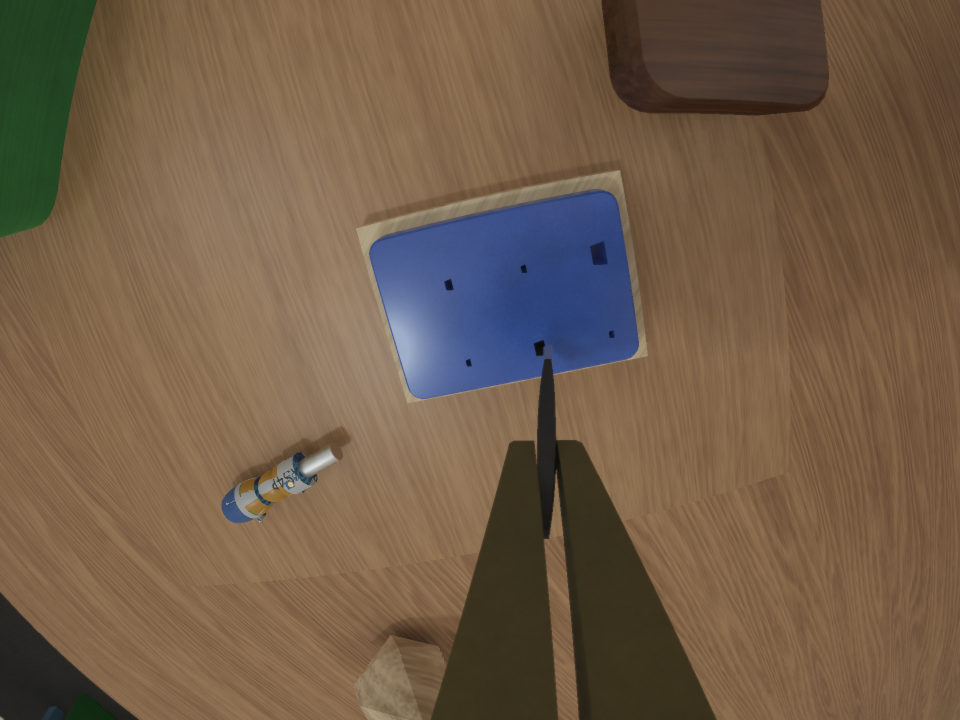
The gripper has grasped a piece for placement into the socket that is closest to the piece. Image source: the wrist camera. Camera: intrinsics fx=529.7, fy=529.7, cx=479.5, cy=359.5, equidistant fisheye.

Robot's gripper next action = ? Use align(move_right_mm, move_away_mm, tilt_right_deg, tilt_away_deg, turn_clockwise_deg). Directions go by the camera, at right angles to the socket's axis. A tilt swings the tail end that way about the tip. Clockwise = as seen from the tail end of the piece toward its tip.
align(-2.4, 1.0, 9, -21, -7)
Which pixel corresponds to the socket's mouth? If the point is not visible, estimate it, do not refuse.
(540, 348)
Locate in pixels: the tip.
(548, 350)
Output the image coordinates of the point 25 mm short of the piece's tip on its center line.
(547, 412)
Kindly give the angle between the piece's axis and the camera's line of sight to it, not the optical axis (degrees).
43
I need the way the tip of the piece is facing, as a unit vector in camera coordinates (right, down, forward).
[0.10, -0.70, 0.71]
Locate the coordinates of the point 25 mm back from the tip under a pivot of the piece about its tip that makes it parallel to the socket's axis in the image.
(555, 383)
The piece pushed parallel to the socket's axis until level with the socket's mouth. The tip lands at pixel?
(546, 344)
